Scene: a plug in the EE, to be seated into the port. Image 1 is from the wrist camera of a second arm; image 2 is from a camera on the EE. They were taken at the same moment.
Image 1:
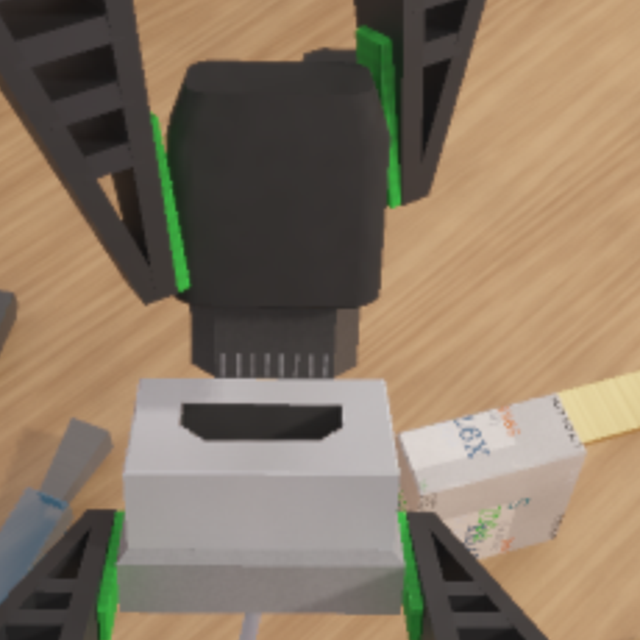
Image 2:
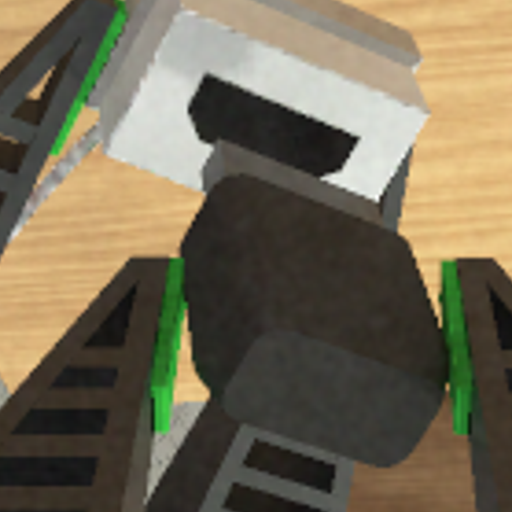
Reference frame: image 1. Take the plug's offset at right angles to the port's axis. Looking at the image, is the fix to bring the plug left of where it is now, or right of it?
The fix is to bring it left.
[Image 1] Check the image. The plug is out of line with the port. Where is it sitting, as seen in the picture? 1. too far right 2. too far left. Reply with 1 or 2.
1
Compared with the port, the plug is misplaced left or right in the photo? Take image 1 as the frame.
Right
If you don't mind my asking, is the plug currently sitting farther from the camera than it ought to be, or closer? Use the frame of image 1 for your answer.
closer
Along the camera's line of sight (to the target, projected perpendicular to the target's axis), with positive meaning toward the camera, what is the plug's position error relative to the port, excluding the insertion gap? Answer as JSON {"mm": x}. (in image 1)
{"mm": 2.0}
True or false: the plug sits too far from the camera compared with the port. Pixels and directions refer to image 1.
False
